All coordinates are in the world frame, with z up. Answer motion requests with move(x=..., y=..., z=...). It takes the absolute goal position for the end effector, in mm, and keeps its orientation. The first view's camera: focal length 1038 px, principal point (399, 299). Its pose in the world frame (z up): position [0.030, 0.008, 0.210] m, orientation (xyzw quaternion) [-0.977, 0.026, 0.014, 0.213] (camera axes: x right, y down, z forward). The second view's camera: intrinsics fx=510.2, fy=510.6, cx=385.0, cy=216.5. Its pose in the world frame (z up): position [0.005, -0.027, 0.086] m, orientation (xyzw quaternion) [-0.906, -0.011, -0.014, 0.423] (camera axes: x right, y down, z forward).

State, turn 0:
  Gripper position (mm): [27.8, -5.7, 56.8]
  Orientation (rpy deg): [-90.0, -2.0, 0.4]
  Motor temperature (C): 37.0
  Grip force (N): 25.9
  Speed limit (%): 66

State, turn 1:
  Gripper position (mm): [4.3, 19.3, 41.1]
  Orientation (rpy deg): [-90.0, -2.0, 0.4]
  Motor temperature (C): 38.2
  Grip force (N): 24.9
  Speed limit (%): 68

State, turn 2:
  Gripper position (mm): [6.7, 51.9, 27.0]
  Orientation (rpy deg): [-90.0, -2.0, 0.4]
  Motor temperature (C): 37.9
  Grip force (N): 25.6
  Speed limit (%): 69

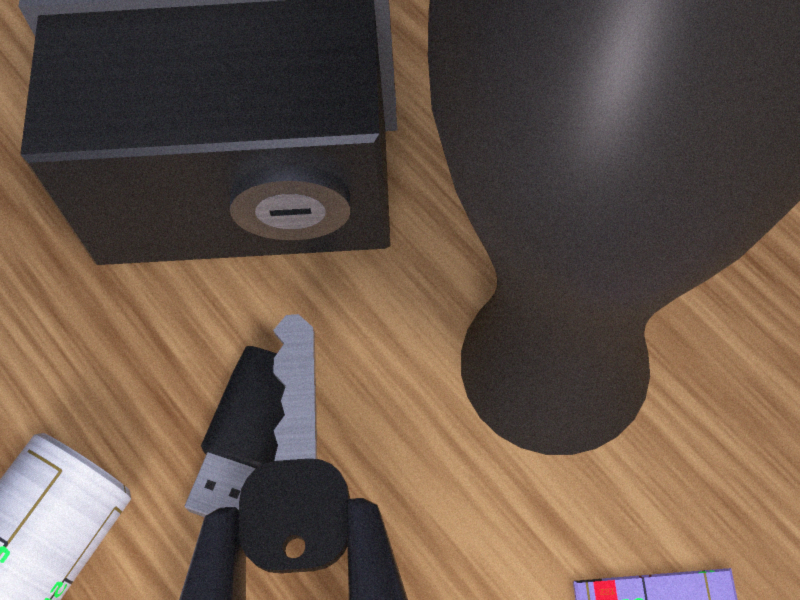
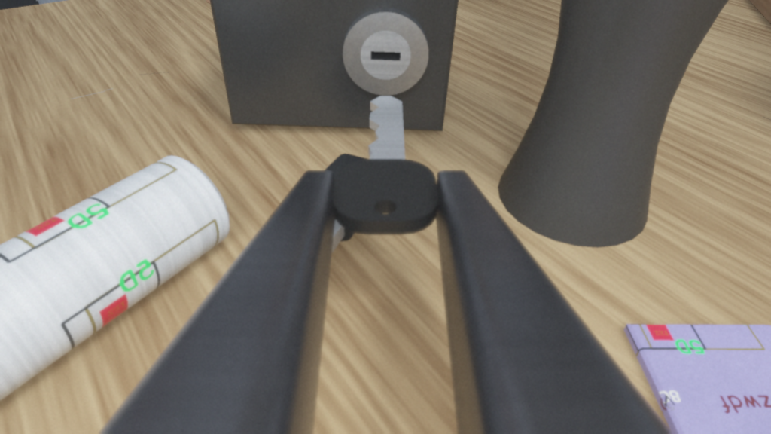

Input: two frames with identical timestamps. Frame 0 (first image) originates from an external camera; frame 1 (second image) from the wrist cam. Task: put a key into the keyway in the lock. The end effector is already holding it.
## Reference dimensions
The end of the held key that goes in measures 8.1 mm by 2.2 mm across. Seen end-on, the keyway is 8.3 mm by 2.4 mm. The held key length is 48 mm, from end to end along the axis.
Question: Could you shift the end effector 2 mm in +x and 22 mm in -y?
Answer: move(x=8.7, y=29.9, z=27.0)
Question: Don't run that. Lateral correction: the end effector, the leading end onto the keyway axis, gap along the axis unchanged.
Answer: move(x=6.5, y=51.9, z=29.2)
